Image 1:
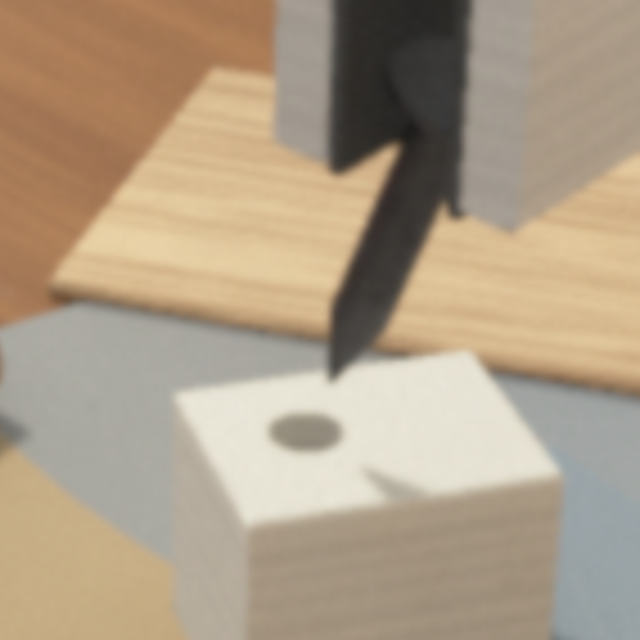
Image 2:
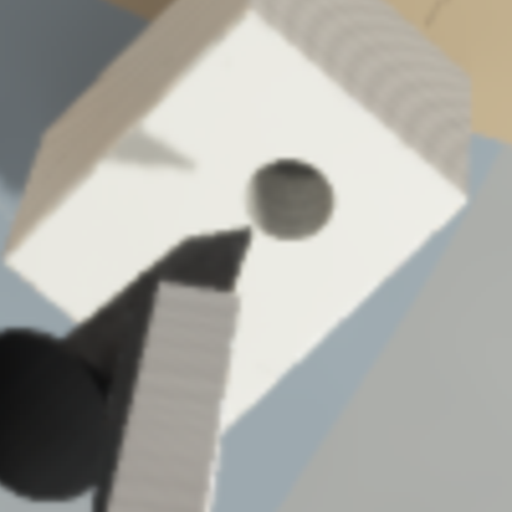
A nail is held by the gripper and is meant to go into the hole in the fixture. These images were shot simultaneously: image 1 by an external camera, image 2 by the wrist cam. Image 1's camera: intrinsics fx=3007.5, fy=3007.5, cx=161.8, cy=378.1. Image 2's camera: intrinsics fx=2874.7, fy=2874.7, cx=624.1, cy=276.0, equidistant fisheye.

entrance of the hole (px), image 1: (306, 432)
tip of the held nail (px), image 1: (330, 380)
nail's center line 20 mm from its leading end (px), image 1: (399, 225)
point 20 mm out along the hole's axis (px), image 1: (312, 245)
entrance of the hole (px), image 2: (289, 200)
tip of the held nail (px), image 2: (249, 230)
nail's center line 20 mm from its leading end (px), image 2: (135, 328)
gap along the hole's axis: 7 mm
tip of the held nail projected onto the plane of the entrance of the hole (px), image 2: (256, 194)
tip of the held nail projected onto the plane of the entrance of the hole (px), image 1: (328, 442)
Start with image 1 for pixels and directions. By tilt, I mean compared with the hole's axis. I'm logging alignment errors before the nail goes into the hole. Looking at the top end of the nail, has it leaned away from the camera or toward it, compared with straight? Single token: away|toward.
toward
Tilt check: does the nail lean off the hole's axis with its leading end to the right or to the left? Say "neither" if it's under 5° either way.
left
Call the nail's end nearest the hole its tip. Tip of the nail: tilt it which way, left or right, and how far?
16° to the right
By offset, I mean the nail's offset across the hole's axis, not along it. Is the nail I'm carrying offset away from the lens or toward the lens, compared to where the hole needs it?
It's offset toward the lens.
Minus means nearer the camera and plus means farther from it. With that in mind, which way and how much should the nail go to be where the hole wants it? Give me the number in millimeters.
+2 mm
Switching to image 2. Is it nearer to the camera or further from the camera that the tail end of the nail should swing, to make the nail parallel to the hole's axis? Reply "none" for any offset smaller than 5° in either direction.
none
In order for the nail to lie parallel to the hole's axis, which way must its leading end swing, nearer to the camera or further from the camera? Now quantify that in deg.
0°
